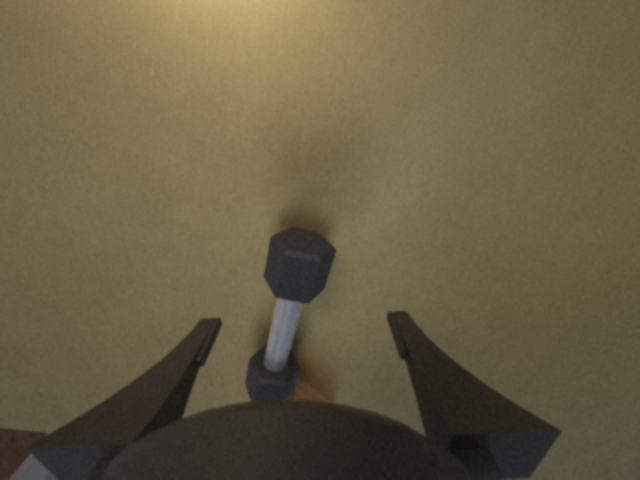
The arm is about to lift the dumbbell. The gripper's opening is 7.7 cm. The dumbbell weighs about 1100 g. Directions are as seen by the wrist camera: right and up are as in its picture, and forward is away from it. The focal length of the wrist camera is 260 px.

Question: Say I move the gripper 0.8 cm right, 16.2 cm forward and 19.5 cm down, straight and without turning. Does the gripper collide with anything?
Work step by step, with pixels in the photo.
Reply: Path of the gripper's tip: [304, 317] to [320, 452]
Height above the table: 11.7 cm to 6.1 cm
Nothing is in the way.
Answer: No.
